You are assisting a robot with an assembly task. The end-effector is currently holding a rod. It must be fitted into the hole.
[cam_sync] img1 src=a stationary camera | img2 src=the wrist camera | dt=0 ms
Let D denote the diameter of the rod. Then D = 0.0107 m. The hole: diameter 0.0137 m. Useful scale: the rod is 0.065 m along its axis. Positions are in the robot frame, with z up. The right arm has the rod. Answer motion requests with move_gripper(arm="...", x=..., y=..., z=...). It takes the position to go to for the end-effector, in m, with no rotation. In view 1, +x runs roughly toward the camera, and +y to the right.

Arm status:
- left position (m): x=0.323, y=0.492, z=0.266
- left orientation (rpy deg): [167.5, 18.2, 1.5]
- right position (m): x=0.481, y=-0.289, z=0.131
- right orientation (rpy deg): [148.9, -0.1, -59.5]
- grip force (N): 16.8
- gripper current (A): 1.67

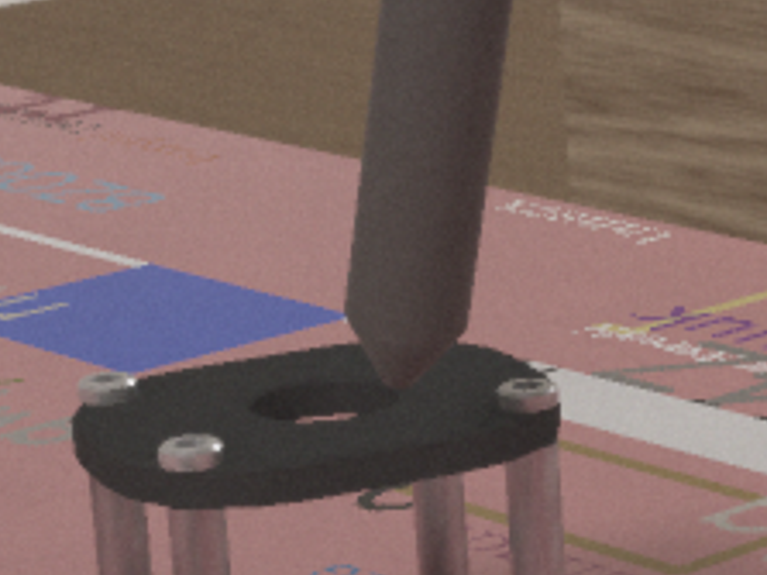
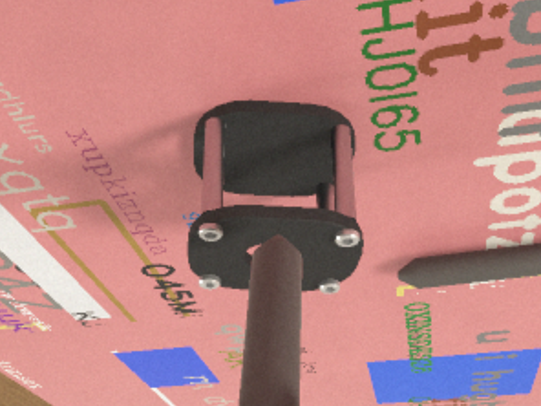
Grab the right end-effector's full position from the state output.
x=0.481, y=-0.289, z=0.131

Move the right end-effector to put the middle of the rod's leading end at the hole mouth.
move_gripper(arm="right", x=0.464, y=-0.298, z=0.125)

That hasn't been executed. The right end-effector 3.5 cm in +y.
move_gripper(arm="right", x=0.481, y=-0.254, z=0.131)
